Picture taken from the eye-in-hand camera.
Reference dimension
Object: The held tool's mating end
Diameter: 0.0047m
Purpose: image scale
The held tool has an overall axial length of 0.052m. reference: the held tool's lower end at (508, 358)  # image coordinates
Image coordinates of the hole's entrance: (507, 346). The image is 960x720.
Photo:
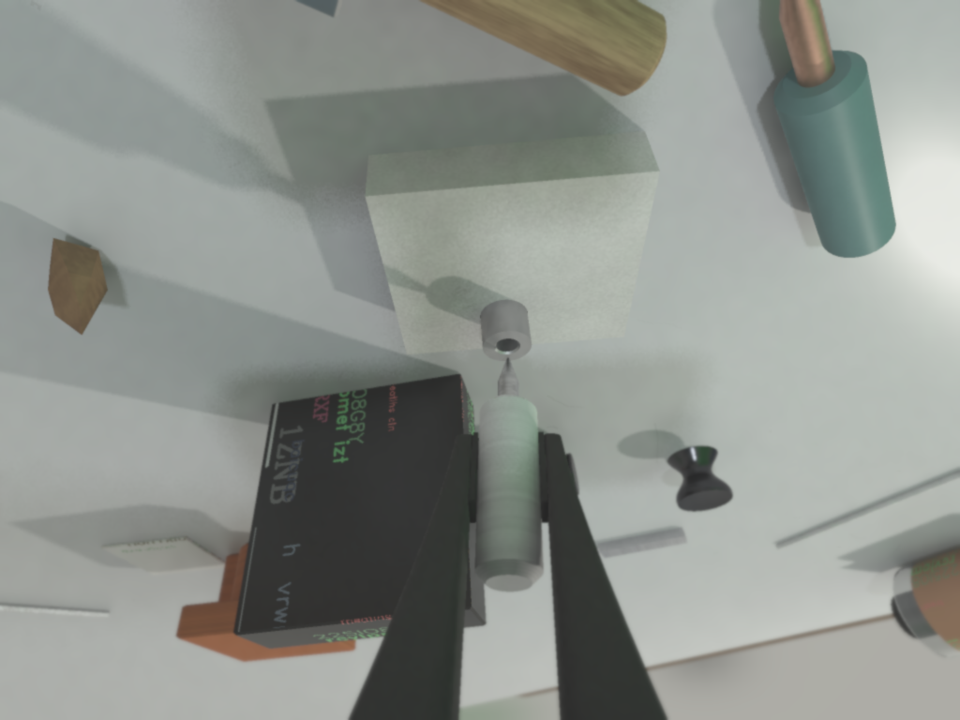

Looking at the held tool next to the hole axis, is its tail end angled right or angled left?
Left
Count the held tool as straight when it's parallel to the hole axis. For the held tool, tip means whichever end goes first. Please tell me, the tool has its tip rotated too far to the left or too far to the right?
Too far to the right.
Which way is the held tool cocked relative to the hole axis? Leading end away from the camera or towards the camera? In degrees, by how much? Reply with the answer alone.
4° away
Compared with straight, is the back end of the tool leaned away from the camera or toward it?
Toward the camera
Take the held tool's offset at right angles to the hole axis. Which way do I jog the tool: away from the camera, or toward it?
toward
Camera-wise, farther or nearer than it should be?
Farther
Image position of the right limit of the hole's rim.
(518, 345)
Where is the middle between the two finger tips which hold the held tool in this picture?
(508, 442)
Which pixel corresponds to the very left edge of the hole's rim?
(496, 347)
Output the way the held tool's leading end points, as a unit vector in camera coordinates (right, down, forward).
[0.03, -0.76, 0.64]
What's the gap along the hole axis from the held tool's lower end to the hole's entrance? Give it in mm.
1.6 mm
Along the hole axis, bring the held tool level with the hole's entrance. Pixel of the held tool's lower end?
(507, 352)
